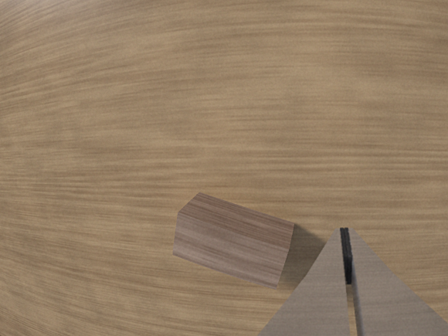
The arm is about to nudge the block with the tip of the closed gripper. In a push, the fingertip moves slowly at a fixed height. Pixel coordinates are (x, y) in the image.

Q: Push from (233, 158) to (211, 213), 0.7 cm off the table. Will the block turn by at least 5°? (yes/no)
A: yes

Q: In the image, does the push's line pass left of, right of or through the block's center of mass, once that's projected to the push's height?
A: Left of it

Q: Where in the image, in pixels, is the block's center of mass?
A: (234, 238)
